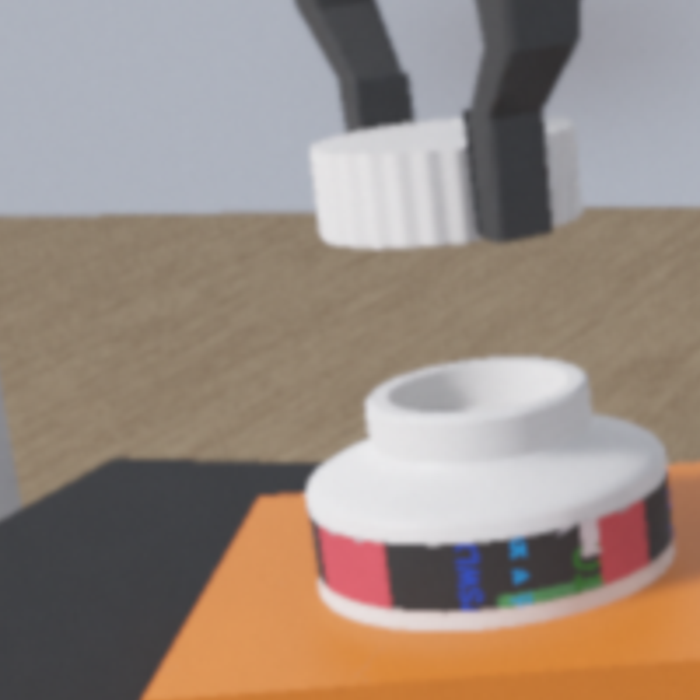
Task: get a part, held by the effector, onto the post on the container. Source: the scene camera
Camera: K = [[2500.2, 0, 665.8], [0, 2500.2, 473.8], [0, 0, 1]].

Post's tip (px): [477, 387]
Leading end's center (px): [452, 223]
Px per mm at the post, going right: 4.5
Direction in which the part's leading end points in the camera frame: [0.08, 0.96, 0.25]
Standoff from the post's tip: 37.5 mm
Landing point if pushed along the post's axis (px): [472, 388]
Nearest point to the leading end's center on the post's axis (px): [457, 222]

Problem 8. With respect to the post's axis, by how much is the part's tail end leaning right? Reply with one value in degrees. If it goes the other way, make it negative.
1

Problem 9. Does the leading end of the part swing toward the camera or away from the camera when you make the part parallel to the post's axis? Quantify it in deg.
Away, 3 degrees

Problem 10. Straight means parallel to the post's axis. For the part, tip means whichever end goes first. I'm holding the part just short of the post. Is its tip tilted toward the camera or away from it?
Toward the camera.

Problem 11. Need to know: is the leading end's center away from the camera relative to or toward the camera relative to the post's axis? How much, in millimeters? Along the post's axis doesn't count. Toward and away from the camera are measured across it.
Can't tell exactly from this view: probably between 7.0 mm toward and 6.0 mm away. A closer look or another angle would help.
